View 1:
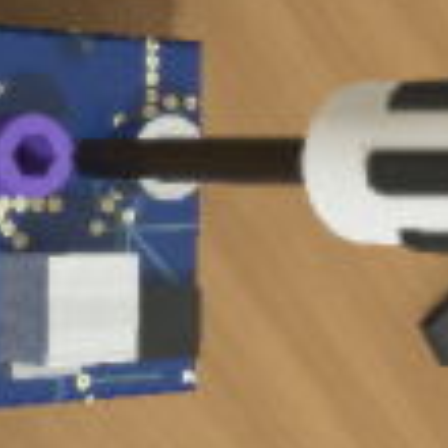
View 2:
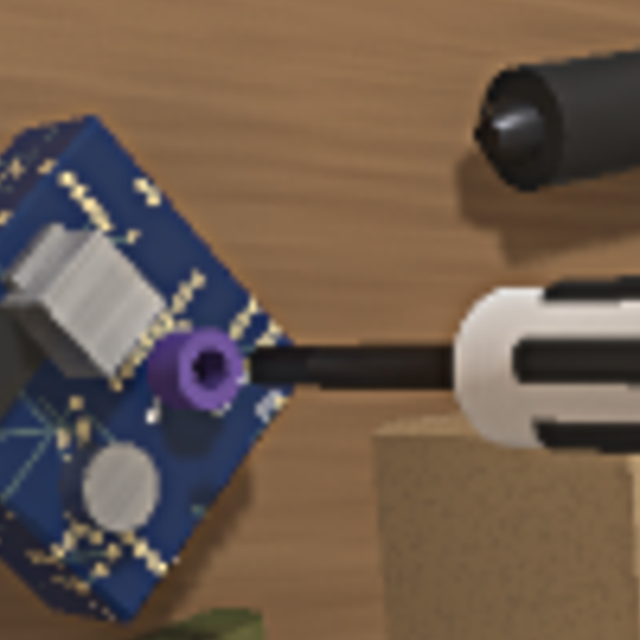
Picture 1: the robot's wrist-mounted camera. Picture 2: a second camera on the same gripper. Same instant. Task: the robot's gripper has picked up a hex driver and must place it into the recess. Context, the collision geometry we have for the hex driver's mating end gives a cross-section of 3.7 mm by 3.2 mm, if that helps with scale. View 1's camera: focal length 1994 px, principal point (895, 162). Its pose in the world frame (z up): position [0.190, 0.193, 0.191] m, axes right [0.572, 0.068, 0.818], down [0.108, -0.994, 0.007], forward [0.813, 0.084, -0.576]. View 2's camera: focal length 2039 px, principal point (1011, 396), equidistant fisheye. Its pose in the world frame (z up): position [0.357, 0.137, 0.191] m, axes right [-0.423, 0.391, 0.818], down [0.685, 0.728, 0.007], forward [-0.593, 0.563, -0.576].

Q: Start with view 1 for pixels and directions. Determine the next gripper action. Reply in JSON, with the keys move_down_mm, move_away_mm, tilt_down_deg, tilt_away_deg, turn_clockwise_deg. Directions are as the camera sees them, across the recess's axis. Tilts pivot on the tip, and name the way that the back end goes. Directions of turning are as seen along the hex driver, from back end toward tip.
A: {"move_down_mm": -0.2, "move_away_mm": 0.1, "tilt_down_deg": 0, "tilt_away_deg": 0, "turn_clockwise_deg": 0}
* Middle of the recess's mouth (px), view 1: (34, 156)
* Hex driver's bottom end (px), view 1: (88, 158)
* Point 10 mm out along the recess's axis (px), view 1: (105, 156)
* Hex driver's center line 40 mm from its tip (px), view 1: (427, 162)
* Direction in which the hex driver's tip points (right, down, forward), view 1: [-0.82, -0.01, 0.57]
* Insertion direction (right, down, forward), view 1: [-0.82, -0.01, 0.58]
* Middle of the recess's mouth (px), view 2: (210, 369)
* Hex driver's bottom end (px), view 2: (259, 367)
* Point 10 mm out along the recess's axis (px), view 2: (273, 369)
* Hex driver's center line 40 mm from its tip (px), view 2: (570, 367)
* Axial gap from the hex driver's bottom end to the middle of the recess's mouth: 7.9 mm
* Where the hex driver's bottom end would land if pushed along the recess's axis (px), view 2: (210, 367)
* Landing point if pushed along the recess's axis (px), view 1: (33, 157)
